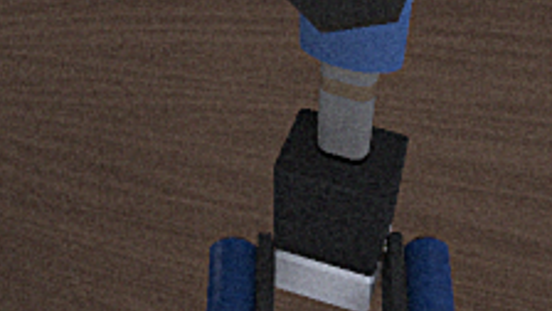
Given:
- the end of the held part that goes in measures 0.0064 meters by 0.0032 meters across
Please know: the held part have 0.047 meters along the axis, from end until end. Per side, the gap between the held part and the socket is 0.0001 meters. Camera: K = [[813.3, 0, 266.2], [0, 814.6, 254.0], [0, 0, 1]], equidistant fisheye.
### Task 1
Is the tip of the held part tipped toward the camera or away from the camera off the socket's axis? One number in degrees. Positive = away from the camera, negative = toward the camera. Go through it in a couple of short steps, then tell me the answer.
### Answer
If it were straight, the held part would be seen about 41° from end-on
It's seen about 39° from end-on
Its tail end leans 41 - 39 = 2° toward the camera, so its tip points away from the camera
Answer: 2
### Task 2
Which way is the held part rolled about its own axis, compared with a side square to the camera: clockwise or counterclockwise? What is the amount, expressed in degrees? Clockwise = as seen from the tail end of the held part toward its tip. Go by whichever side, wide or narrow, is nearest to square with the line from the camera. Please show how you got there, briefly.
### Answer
Across its tip, its midline runs from (318, 139) to (368, 153)
Square to the camera, that would run from (317, 144) to (369, 148)
So it's rolled about 13° clockwise
Answer: Clockwise, 13°
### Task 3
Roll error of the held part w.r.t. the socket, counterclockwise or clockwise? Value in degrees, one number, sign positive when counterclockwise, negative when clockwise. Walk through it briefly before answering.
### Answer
Across its tip, its midline runs from (318, 139) to (368, 153)
Matched to the socket, that would run from (318, 139) to (368, 153)
So it's rolled about 0°
Answer: 0
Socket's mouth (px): (342, 150)
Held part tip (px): (343, 146)
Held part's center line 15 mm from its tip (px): (350, 59)
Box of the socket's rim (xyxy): [316, 137, 369, 164]
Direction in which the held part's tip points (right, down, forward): [0.02, 0.52, 0.86]
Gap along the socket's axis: 0.9 mm
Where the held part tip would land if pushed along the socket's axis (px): (342, 150)
